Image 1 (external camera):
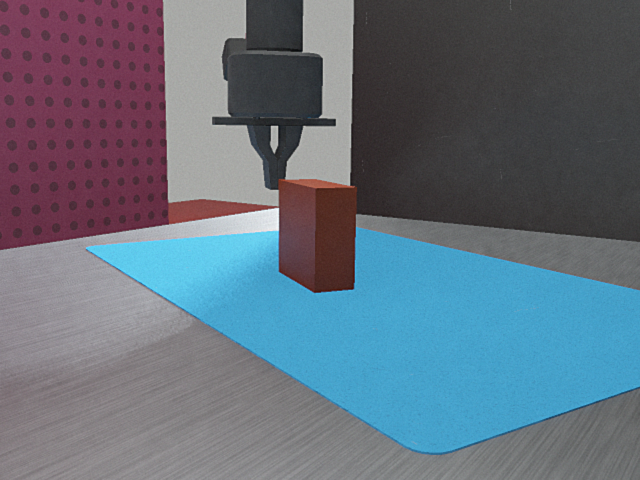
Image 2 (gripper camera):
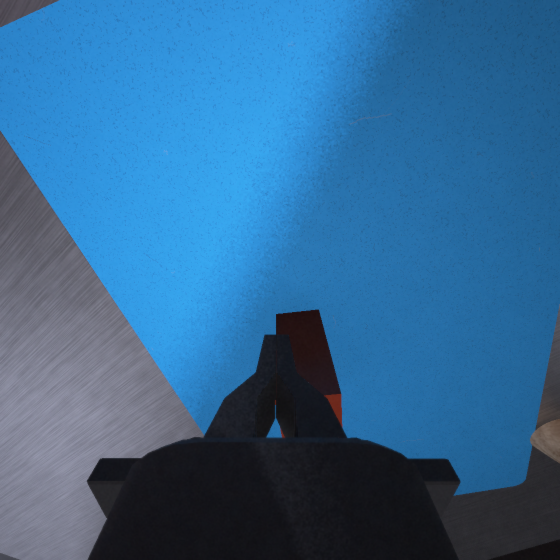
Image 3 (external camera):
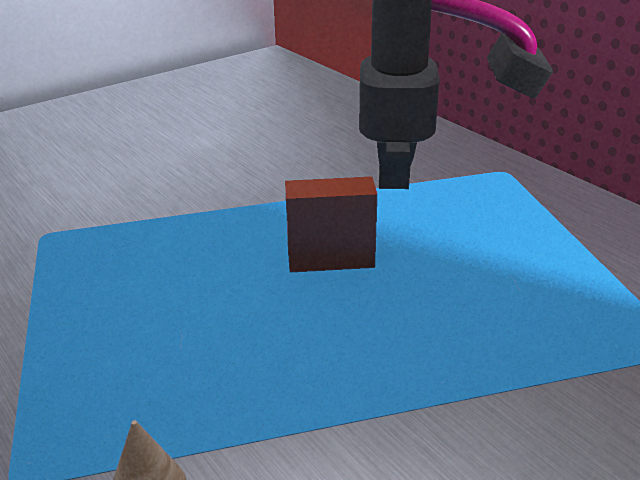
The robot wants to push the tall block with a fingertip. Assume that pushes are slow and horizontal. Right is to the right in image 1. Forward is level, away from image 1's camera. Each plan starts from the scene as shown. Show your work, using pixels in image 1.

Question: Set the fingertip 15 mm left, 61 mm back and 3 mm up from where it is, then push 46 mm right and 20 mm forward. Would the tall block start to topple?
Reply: Center of mass: [314, 232]
Path: [245, 192] to [315, 190]
The push is 62 mm up, and the edge of the base is 14 mm past the center of mass.
Tipping takes table friction over about 0.2, and most tables have more.
Answer: Yes

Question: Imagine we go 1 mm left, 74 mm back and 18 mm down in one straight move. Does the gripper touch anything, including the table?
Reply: Path of the gripper's tip: [274, 188] to [264, 227]
Height above the table: 60 mm to 41 mm
After 4 mm, a finger hits the tall block at [286, 179].
Answer: Yes

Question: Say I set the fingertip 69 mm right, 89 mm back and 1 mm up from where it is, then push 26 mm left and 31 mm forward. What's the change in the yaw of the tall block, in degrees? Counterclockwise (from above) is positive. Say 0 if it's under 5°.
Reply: Center of mass: [314, 232]
Path: [376, 202] to [333, 196]
The line of the push goes through the center of mass.
That leaves almost no lever to turn it.
Answer: 0
